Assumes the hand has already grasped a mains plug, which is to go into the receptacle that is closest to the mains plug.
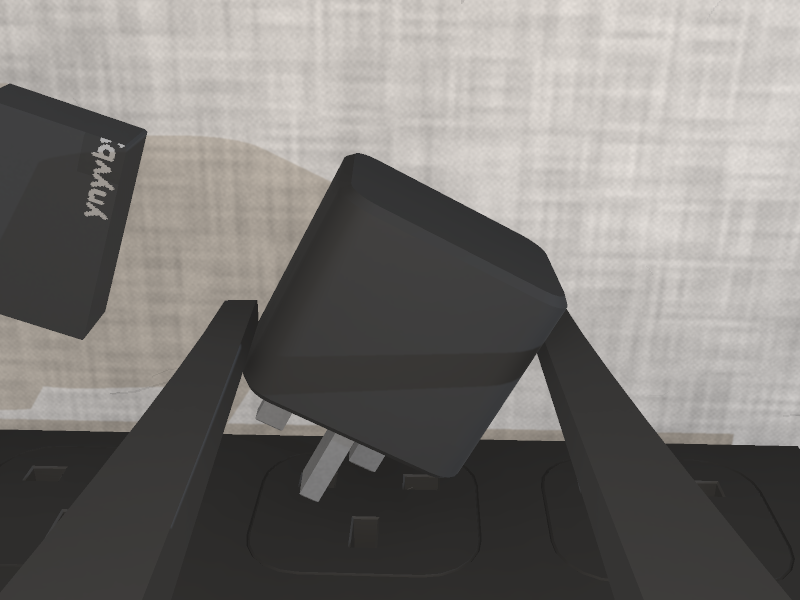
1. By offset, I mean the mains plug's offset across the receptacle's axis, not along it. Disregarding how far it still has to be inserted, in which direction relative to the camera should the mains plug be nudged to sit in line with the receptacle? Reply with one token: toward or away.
toward

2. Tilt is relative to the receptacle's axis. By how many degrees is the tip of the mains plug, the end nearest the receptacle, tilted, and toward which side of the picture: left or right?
28° to the left

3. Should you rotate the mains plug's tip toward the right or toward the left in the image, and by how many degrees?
Toward the right, 28°

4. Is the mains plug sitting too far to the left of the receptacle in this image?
Yes

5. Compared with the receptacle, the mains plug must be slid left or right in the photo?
Right

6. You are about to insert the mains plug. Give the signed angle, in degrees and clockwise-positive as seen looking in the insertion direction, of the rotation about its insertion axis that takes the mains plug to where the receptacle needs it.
+2°
